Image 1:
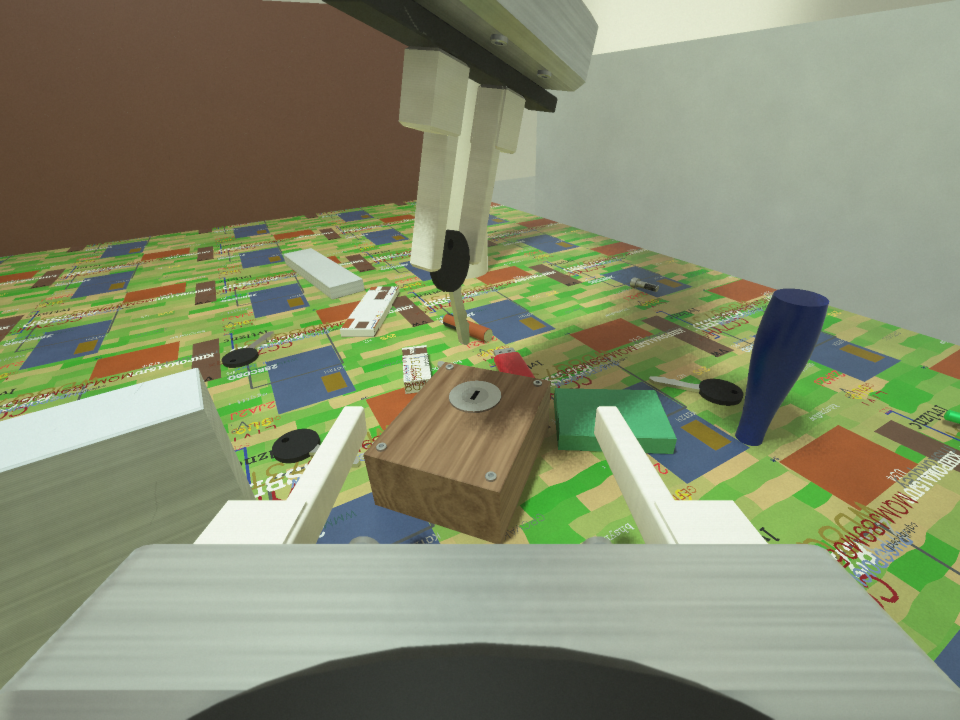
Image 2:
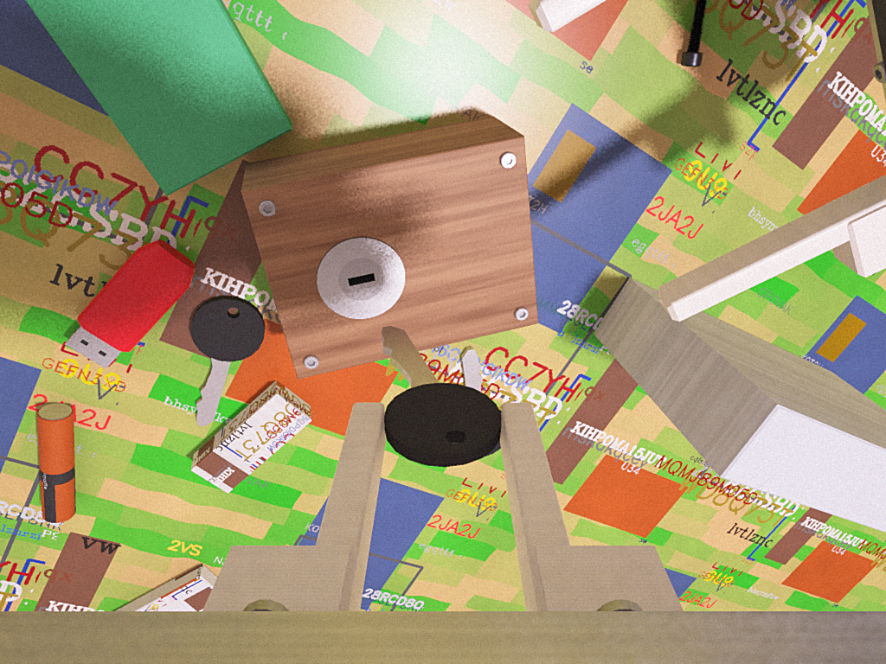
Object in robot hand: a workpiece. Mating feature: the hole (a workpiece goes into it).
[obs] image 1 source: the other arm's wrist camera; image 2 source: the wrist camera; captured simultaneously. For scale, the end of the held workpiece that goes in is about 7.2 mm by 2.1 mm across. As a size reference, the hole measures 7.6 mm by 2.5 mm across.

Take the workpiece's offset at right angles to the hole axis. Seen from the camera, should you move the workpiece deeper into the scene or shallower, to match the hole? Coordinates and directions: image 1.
Deeper
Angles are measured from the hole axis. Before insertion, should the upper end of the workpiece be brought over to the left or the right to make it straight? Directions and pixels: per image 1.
right
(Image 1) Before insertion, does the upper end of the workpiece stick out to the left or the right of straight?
left
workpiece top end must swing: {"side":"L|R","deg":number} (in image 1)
{"side":"R","deg":6}
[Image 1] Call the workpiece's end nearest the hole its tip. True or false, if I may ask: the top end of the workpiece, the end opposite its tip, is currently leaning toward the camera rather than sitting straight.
True
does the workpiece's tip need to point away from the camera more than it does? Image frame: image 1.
no
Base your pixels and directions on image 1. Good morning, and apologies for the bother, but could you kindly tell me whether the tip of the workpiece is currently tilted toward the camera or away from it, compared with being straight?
Away
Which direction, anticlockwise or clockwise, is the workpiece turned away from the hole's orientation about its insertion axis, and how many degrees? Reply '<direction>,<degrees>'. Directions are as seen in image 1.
clockwise,9
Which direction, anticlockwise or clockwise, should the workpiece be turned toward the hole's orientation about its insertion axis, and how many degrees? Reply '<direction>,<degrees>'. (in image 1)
anticlockwise,9
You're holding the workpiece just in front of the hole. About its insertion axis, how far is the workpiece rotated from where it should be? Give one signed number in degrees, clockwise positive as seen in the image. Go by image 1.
+9°
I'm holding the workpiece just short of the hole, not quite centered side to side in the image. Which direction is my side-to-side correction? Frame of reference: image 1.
Rightward.
